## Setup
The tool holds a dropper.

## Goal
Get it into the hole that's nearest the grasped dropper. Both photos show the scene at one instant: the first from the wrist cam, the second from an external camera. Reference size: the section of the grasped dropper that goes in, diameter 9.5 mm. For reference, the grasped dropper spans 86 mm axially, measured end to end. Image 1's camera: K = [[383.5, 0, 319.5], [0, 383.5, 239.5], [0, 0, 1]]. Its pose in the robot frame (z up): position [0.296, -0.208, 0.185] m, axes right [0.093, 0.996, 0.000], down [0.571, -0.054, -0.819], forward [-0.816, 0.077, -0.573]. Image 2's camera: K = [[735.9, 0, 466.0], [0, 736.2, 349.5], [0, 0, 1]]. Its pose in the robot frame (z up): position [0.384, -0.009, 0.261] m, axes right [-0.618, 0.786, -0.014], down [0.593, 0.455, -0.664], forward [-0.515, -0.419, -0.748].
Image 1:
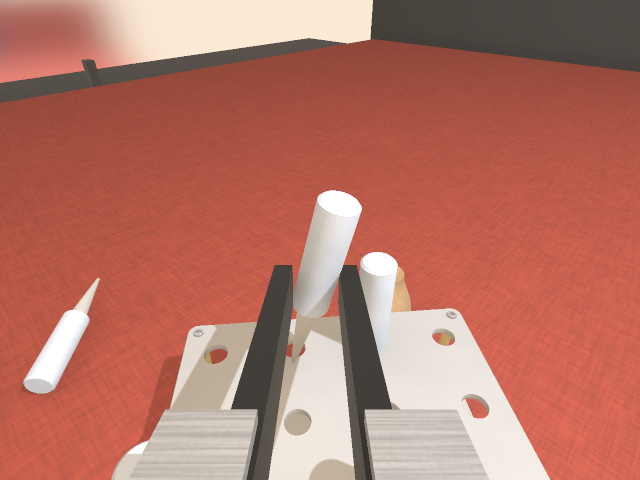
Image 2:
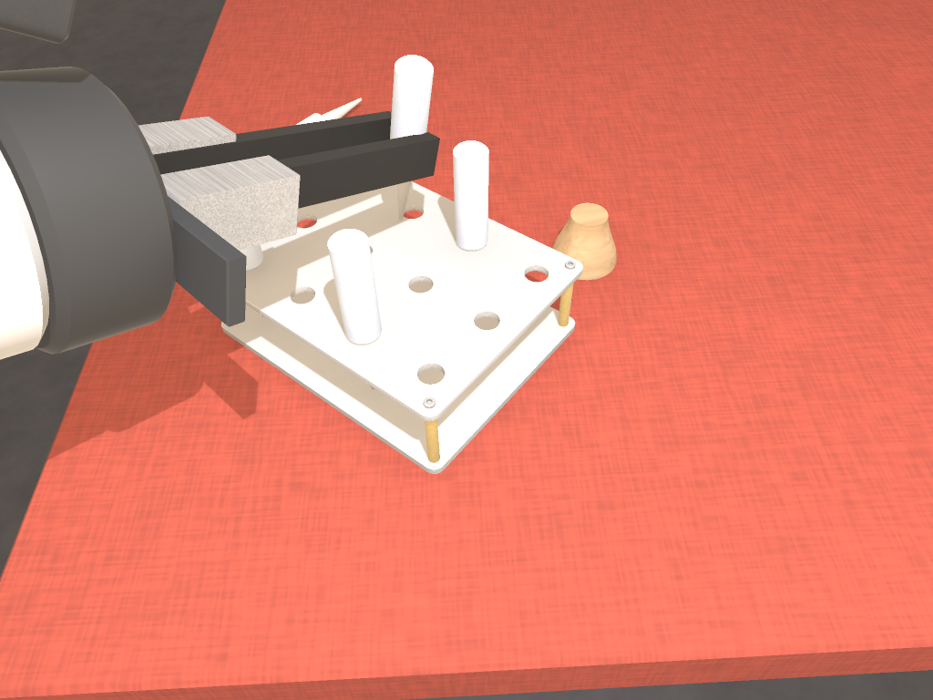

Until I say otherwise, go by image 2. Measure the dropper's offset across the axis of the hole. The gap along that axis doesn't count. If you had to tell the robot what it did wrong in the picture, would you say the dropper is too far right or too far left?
I'd say it's too far left.
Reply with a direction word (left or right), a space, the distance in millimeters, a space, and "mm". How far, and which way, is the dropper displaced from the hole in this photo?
left 6.1 mm
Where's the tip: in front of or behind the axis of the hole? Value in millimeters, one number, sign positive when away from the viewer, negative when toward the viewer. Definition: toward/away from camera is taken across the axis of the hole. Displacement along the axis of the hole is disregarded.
-5.1
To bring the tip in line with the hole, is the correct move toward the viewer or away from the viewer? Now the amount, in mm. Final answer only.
5.1 mm away
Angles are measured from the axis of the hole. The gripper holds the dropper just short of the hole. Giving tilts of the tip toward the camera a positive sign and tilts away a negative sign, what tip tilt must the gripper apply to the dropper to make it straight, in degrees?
+10°
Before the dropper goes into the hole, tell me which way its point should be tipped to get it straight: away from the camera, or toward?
Toward
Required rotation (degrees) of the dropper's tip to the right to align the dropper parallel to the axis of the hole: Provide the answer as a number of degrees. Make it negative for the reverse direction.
+8
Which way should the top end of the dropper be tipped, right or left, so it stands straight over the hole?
It should be tipped left.
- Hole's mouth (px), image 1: (294, 348)
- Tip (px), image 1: (293, 361)
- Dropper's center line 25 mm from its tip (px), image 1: (303, 324)
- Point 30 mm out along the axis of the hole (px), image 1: (291, 301)
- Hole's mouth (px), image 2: (412, 211)
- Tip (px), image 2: (400, 218)
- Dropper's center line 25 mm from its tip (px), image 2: (404, 181)
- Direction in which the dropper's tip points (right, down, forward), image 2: [-0.14, 0.53, 0.84]
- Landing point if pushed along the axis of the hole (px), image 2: (400, 219)
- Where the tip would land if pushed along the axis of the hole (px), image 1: (293, 362)
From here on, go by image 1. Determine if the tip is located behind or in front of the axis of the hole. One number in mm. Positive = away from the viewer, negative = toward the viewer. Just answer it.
-7.9
